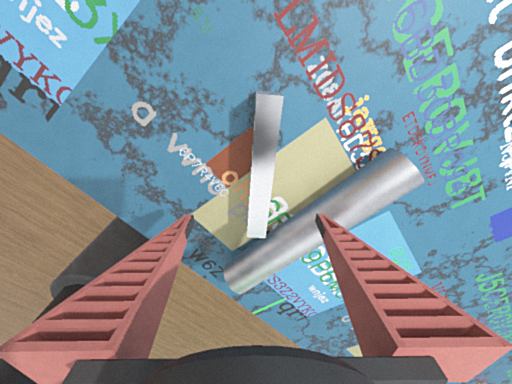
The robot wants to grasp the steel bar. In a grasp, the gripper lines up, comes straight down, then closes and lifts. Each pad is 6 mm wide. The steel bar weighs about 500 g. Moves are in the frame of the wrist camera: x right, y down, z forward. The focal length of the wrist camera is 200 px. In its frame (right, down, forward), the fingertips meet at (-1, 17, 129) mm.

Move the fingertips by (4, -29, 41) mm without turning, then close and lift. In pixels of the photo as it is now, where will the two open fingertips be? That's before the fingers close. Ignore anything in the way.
(214, 177) and (305, 176)

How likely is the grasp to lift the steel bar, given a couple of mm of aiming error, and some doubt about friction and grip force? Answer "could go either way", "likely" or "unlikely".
likely
